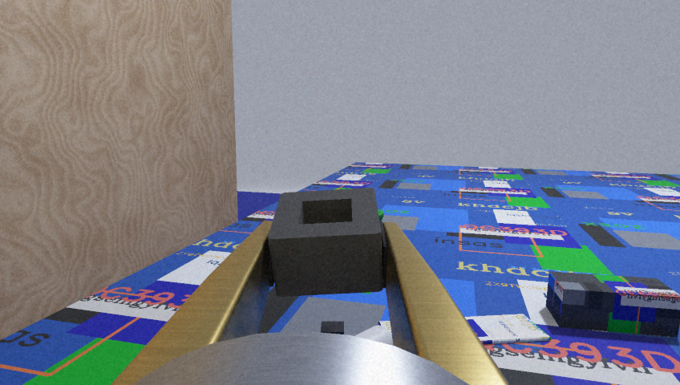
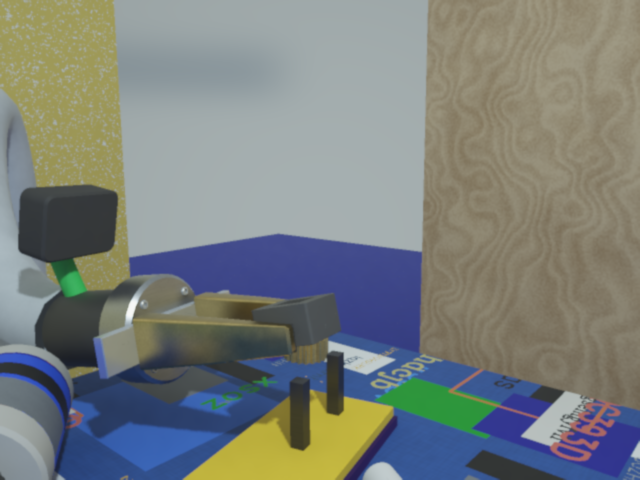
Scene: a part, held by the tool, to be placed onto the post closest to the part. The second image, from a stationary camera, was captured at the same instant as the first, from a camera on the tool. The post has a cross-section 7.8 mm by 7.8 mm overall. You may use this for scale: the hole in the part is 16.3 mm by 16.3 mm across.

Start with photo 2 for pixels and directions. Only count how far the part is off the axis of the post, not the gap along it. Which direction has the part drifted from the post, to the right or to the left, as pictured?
It has drifted to the right.
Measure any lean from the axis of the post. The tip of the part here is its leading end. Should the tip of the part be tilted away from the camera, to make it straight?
Yes
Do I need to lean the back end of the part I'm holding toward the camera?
Yes.
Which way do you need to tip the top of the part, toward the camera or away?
toward
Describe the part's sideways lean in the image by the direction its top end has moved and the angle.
Left, 10.0°
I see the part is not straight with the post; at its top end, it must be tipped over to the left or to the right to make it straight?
It must be tipped to the right.
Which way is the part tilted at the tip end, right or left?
Right
